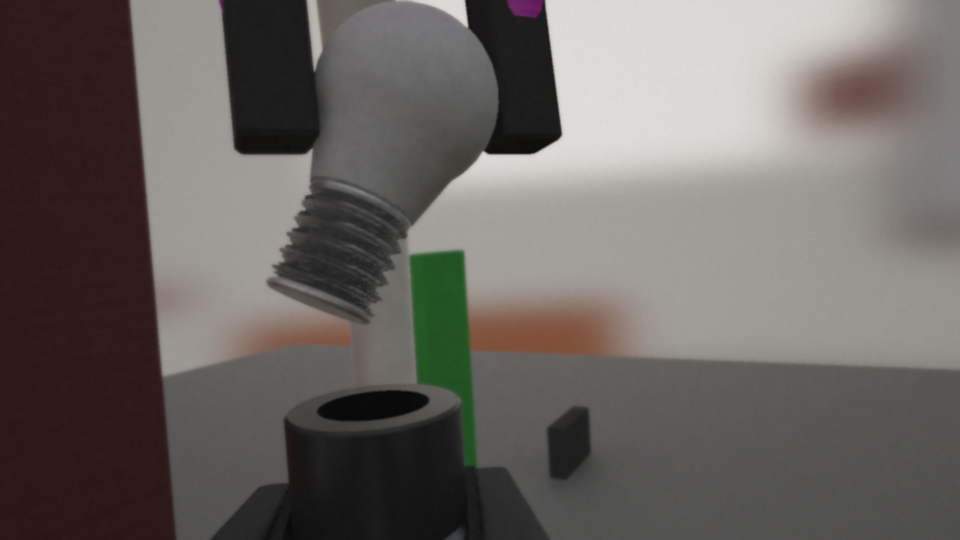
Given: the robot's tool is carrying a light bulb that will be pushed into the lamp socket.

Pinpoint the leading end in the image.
[318, 305]

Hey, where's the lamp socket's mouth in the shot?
[374, 404]

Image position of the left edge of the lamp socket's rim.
[316, 411]

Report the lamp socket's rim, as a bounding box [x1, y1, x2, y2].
[316, 390, 429, 421]

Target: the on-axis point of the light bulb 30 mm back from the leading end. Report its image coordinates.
[422, 64]

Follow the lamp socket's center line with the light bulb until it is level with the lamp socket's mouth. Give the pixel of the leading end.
[326, 420]

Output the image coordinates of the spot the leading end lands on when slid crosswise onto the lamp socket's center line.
[366, 298]

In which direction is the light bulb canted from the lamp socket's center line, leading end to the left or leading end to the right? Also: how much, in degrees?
Left, 26 degrees

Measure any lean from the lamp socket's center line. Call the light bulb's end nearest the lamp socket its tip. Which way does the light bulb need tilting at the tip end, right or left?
Right

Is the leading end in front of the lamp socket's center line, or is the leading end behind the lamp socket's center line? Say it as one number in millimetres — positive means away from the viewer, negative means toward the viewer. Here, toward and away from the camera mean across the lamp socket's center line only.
-4

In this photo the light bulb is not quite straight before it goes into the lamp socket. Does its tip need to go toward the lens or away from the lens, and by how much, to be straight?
Away from the lens, 12°

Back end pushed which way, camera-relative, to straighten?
Toward the camera.

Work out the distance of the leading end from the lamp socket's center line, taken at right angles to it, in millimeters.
7 mm
